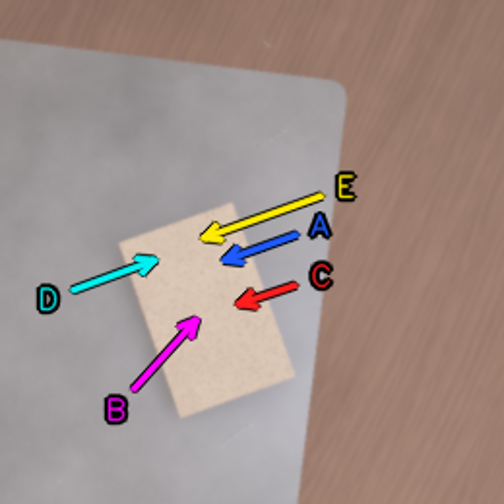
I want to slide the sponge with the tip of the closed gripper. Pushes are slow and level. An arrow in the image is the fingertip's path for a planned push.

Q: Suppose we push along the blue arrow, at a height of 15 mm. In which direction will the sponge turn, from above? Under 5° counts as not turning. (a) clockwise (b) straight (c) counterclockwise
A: c
